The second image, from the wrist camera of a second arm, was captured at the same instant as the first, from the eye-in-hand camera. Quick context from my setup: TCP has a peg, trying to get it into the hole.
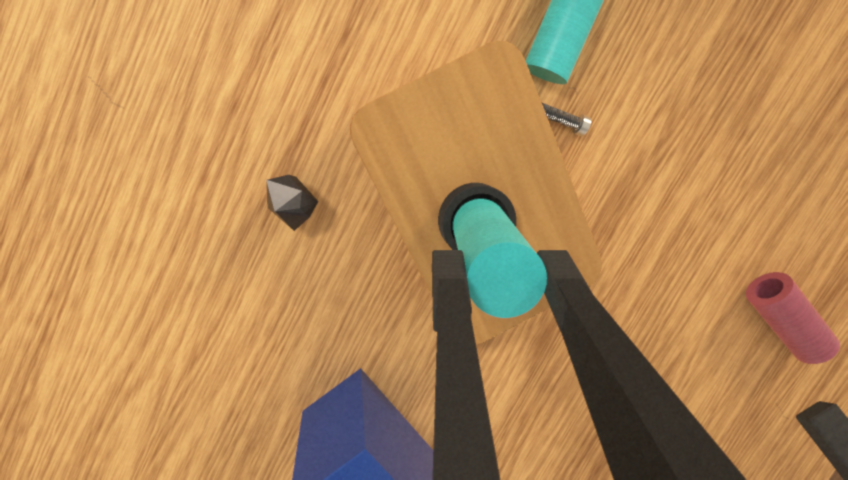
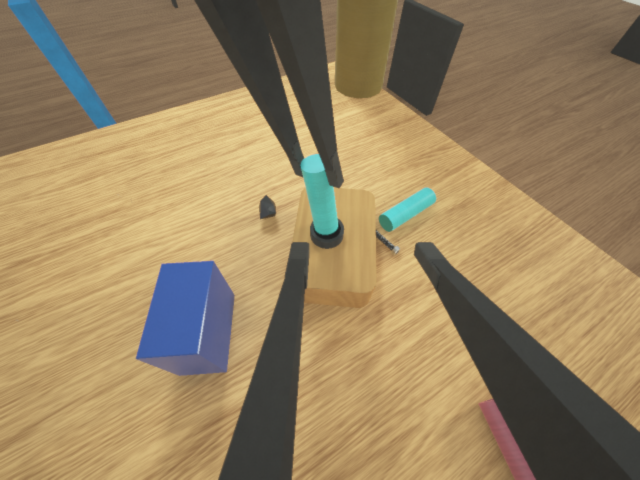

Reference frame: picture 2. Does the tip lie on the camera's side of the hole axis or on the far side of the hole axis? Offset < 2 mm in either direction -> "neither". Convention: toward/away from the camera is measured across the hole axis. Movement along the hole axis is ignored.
neither
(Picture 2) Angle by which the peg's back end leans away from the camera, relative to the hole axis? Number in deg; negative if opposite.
4
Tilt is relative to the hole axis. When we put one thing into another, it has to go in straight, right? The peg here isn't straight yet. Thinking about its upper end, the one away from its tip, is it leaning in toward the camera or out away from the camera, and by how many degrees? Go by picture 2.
Out away from the camera, 4 degrees.
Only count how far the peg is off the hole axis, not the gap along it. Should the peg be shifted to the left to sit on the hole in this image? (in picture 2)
No
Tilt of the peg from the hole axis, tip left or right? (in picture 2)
right
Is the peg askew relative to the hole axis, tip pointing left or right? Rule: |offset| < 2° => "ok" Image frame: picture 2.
right
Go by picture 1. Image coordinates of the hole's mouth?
[480, 223]
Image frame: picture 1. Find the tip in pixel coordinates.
[479, 225]
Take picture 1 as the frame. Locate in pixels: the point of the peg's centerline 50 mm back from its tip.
[498, 264]
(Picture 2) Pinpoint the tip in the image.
[326, 225]
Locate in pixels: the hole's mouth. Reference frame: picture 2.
[327, 228]
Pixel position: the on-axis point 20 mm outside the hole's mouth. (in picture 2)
[327, 213]
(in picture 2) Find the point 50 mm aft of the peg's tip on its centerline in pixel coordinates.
[318, 179]
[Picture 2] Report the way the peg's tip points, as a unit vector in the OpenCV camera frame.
[0.13, 0.61, 0.78]
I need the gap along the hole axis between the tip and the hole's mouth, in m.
0.0032 m
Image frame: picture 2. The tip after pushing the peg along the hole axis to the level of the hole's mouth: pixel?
[326, 227]
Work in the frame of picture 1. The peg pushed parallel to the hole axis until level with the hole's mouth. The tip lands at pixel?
[477, 223]
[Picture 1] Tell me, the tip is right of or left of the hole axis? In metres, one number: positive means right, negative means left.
-0.0010
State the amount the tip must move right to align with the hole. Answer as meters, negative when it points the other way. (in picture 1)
0.0010
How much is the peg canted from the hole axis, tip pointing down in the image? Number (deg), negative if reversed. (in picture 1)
-1
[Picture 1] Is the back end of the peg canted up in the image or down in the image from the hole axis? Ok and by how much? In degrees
down, 1°
